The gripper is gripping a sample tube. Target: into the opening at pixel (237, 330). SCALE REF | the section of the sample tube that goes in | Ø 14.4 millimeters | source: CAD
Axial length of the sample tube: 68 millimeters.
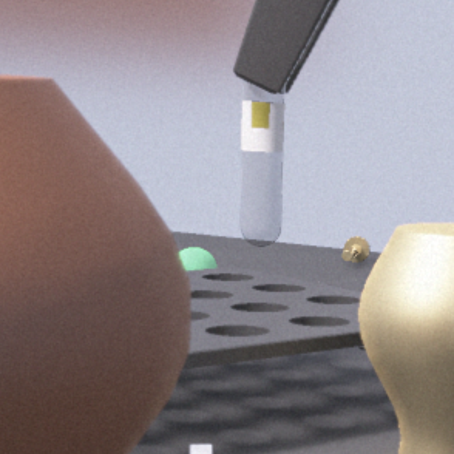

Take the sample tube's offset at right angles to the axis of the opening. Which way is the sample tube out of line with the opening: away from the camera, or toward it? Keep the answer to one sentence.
It is out of line away from the camera.
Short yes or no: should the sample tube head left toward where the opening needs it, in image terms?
Yes
